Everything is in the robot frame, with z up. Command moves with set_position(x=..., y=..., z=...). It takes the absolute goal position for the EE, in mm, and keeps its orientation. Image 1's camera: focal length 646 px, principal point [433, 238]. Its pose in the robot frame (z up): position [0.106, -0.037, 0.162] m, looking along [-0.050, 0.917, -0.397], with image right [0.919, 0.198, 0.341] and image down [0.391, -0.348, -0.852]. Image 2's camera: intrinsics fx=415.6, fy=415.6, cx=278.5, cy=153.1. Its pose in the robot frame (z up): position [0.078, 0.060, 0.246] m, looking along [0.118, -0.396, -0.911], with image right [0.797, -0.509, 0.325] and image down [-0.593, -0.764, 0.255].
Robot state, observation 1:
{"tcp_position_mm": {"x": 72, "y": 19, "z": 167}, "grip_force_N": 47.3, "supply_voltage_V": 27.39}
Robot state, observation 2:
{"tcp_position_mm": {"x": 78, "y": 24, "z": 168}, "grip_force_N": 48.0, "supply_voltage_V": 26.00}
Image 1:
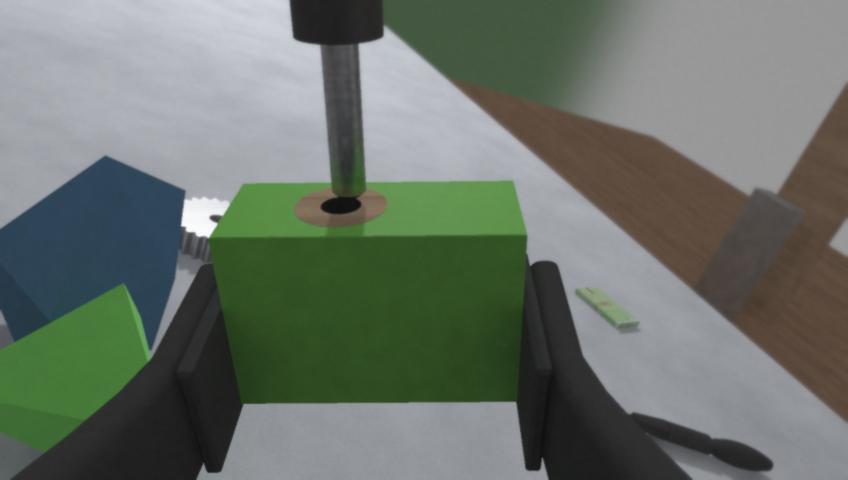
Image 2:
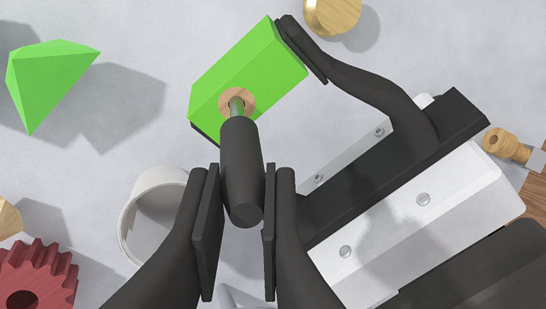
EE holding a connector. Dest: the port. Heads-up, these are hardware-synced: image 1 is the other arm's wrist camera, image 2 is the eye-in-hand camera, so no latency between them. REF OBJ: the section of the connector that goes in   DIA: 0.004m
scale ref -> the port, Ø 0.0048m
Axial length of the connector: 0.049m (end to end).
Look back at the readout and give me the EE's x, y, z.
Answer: {"x": 78, "y": 24, "z": 168}

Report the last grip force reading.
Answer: 48.0 N

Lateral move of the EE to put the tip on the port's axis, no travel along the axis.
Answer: set_position(x=77, y=23, z=168)

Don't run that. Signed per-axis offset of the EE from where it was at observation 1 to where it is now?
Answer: {"x": 6, "y": 5, "z": 1}
